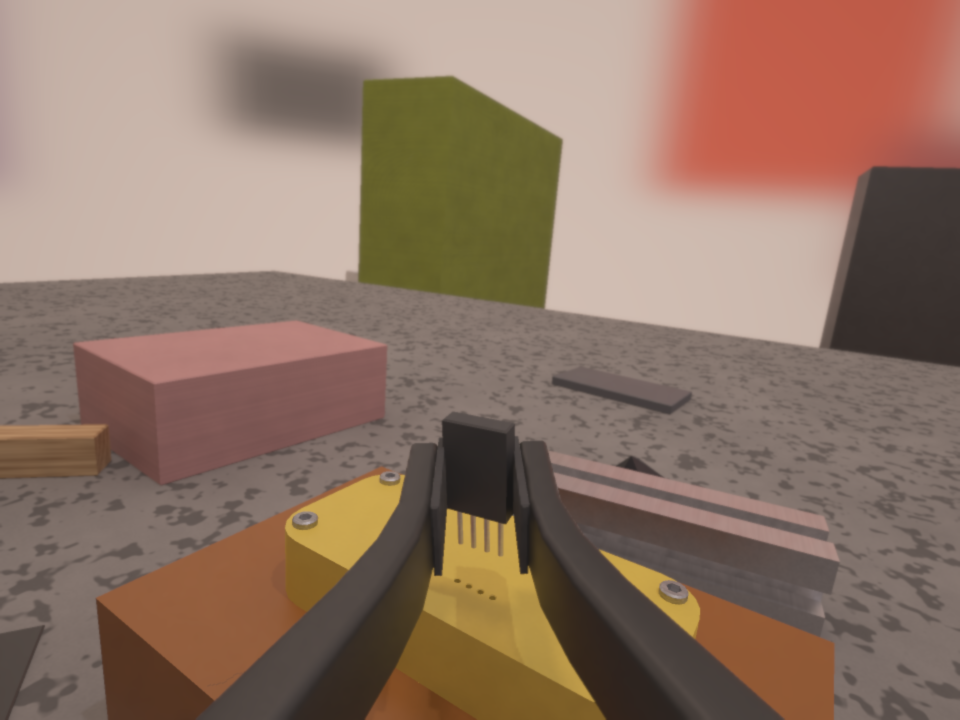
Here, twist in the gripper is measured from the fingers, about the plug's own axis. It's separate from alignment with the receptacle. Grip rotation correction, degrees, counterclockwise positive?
+26°

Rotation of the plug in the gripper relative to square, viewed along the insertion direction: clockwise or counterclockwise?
Clockwise

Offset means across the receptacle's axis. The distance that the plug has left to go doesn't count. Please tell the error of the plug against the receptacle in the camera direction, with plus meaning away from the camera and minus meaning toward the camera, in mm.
-2.1 mm

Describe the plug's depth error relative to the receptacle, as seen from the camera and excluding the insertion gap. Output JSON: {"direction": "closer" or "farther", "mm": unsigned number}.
{"direction": "closer", "mm": 2.1}

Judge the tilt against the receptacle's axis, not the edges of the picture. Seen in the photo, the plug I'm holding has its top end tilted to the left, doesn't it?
Yes

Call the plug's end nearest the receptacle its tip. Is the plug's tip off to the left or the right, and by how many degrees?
The right, 5°

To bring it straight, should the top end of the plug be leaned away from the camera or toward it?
Lean it 7 degrees away from the camera.

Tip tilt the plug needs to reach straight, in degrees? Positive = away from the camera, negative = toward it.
-7°

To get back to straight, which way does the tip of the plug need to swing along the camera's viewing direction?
Toward the camera

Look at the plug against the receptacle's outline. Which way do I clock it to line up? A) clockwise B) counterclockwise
A

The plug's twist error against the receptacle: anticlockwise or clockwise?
The twist error is anticlockwise.
